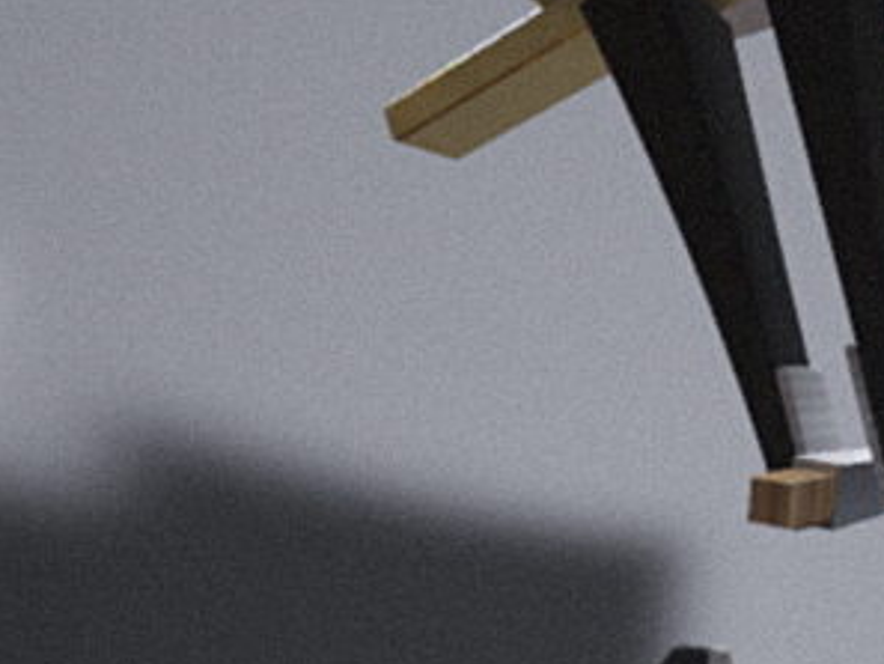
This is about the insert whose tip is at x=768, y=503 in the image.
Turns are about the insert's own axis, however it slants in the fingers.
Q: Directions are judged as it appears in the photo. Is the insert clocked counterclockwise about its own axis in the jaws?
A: No
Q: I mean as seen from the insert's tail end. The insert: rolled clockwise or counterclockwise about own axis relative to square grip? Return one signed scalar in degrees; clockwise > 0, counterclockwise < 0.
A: -22.5
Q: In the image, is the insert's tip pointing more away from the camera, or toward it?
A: Toward
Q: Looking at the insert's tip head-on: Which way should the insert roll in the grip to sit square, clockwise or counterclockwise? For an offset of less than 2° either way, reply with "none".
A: Counterclockwise
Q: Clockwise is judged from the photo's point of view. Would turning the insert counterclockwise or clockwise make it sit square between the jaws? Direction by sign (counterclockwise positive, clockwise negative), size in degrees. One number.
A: 22.5
